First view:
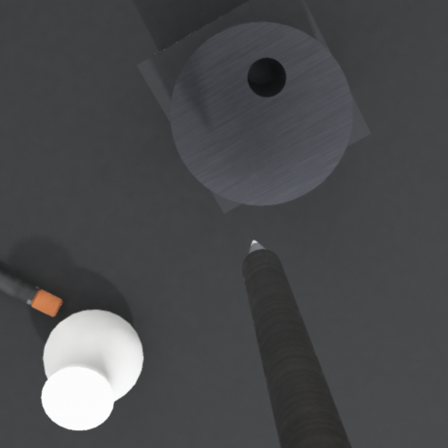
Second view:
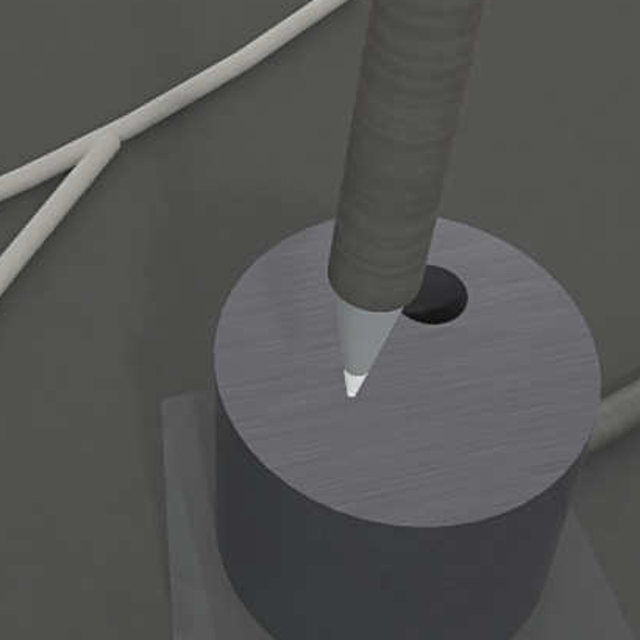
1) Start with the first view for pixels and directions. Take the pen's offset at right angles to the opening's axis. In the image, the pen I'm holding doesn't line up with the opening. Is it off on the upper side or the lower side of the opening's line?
lower
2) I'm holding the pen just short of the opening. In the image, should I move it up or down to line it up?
up
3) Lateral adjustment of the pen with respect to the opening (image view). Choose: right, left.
Right
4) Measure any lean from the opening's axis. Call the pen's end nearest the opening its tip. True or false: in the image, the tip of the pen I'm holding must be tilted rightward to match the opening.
True
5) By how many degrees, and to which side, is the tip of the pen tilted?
3° to the left
